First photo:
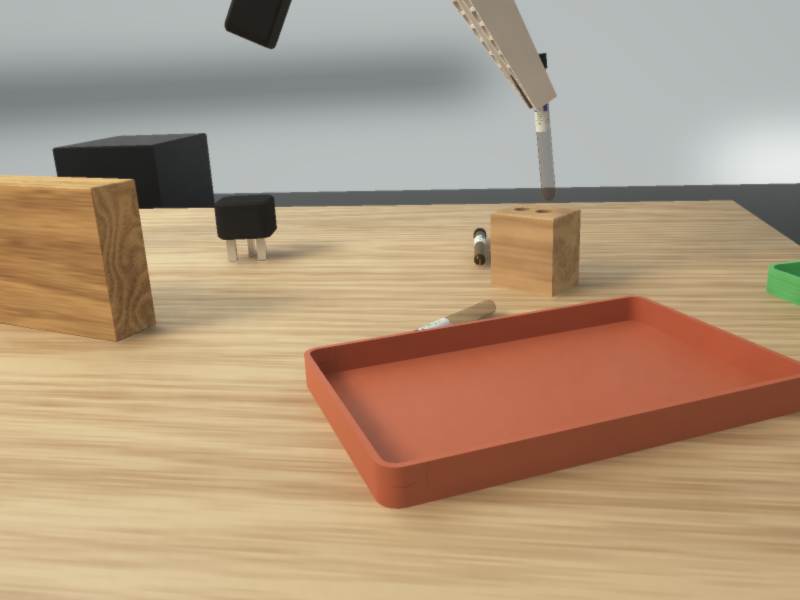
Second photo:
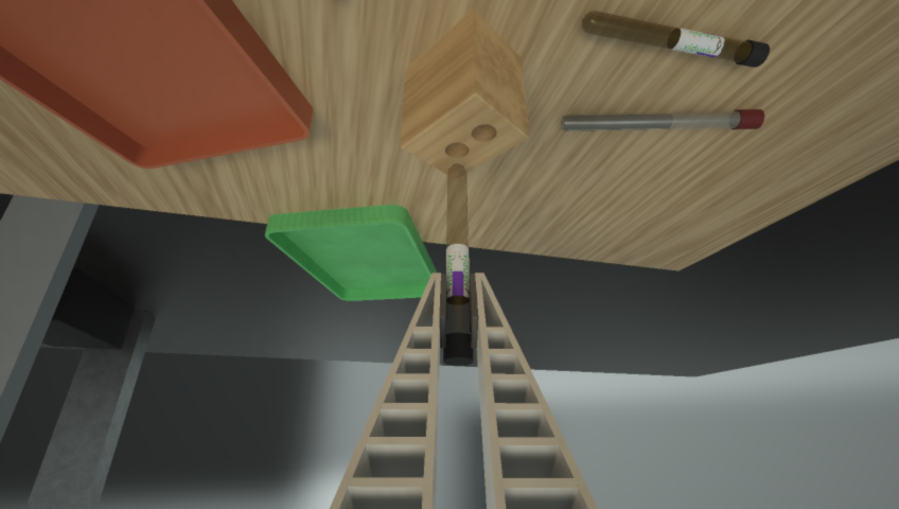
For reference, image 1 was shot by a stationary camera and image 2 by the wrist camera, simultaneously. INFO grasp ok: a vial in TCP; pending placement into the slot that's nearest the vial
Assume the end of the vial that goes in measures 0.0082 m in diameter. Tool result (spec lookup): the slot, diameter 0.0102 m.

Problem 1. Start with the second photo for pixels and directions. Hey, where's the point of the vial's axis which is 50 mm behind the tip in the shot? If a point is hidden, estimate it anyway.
(457, 270)
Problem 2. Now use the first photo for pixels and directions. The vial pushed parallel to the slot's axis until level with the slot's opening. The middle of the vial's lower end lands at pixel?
(549, 211)
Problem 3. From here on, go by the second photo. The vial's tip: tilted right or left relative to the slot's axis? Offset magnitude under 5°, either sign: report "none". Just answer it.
none
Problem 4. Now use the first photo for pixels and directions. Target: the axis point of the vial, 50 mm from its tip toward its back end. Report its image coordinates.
(542, 115)
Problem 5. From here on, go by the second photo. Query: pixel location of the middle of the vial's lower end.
(457, 166)
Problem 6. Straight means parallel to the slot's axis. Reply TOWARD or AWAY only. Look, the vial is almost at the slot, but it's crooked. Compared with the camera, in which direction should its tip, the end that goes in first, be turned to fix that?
TOWARD
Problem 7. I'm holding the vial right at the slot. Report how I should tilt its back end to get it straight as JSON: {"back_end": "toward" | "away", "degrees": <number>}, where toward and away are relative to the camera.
{"back_end": "away", "degrees": 5.8}
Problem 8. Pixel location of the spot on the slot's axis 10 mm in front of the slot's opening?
(457, 169)
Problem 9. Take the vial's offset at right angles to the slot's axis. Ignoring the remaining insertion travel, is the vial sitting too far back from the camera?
Yes.
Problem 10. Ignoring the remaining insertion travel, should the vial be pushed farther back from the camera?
No.
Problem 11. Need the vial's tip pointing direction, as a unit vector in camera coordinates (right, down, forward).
[0.00, -0.86, 0.51]
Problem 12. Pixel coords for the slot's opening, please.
(457, 150)
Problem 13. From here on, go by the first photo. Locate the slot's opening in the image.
(544, 211)
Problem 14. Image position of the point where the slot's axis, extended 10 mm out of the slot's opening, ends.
(544, 194)
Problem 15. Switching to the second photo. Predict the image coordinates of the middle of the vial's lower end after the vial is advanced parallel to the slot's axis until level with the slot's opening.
(456, 155)
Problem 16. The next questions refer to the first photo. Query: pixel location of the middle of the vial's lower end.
(549, 201)
